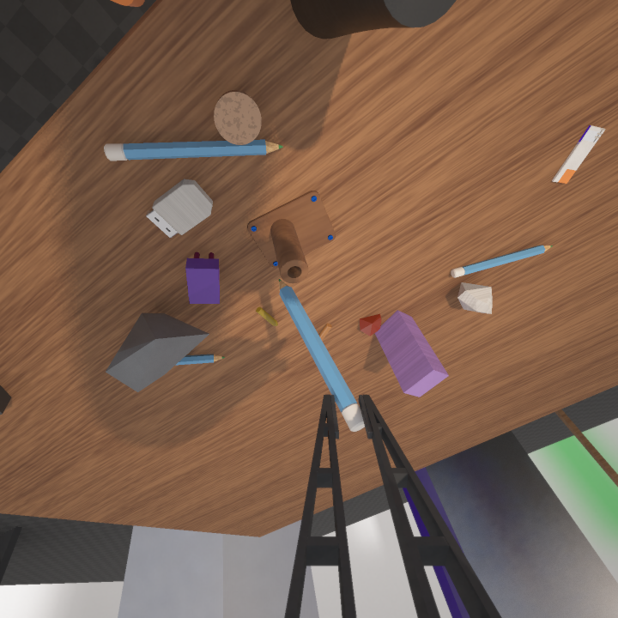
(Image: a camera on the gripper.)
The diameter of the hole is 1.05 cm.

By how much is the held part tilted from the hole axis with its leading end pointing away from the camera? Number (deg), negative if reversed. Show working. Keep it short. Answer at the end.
Leading end at (279, 279)
50 mm back along its center line: (307, 331)
If it were straight, that would be at (290, 329)
The difference has a component of 8.4 px away from the camera
At about 1.09 px/mm, that's 8.4 / 1.09 = 7.7 mm
Its rear end leans asin(7.7 / 50) = 9° that way, so its leading end points toward the camera
Answer: -9
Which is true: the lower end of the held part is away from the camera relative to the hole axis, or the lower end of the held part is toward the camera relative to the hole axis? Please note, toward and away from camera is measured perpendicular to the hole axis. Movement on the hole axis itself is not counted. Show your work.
Leading end at (279, 279), hole at (294, 272)
Gap along the axis ≈ 0.3 mm
Pushed straight in, it lands at (279, 279)
Its miss has a component of 3.1 px away from the camera
Scale that way ≈ 1.11 px/mm
Offset = 3.1 / 1.11 = 2.8 mm
Answer: away
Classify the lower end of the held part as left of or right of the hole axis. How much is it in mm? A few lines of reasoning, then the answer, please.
Leading end at (279, 279), hole at (294, 272)
Gap along the axis ≈ 0.3 mm
Pushed straight in, it lands at (279, 279)
Its miss has a component of 16.6 px left
Scale that way ≈ 1.39 px/mm
Offset = 16.6 / 1.39 = 11.9 mm
Answer: 11.9 mm left
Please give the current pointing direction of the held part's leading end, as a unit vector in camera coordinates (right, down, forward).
[-0.41, -0.71, 0.58]
